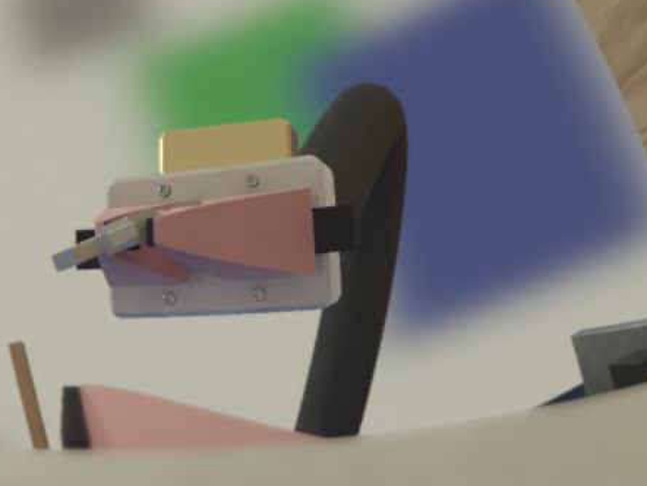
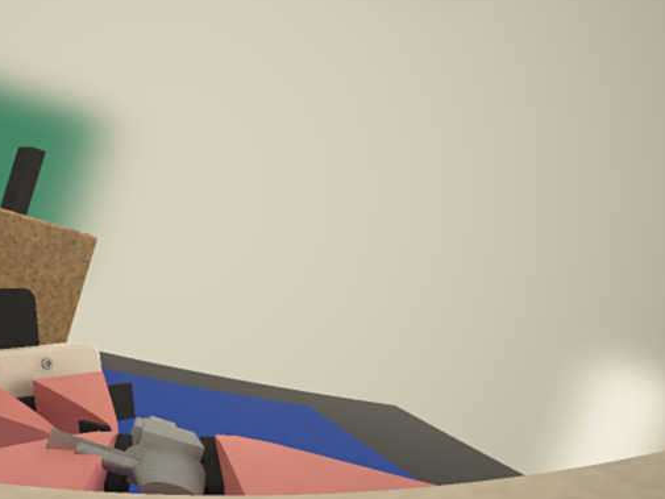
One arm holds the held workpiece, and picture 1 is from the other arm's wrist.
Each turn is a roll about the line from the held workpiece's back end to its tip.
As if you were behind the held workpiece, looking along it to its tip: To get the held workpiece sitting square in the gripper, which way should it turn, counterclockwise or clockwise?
counterclockwise
